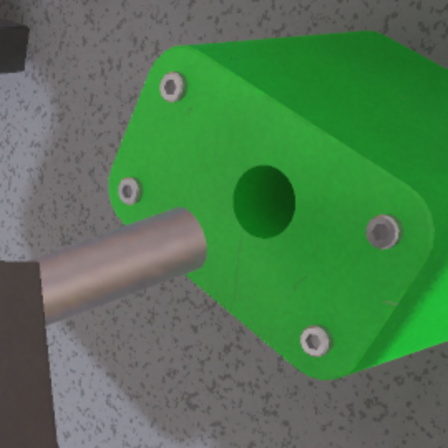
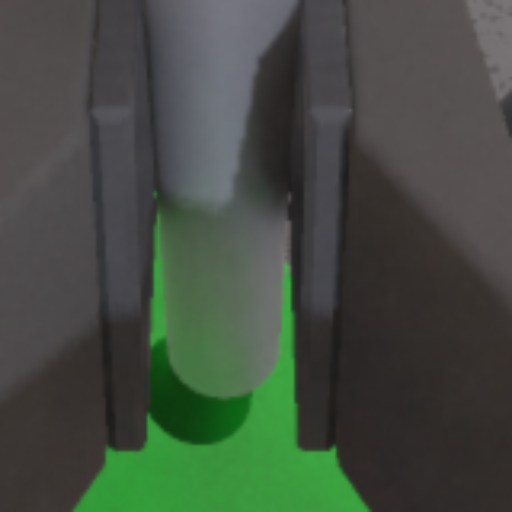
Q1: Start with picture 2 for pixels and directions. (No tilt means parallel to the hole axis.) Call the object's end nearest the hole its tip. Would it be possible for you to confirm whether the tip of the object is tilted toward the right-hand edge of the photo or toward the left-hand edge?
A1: It is tilted toward the right-hand edge.
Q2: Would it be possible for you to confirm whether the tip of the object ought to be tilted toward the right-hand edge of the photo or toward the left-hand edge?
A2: It ought to be tilted toward the left-hand edge.
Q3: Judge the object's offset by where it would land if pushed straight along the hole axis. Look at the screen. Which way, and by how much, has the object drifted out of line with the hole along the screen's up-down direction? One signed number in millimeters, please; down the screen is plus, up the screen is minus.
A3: +1.6 mm
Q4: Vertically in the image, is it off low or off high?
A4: Low
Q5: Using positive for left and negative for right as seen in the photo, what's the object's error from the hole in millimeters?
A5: +2.4 mm
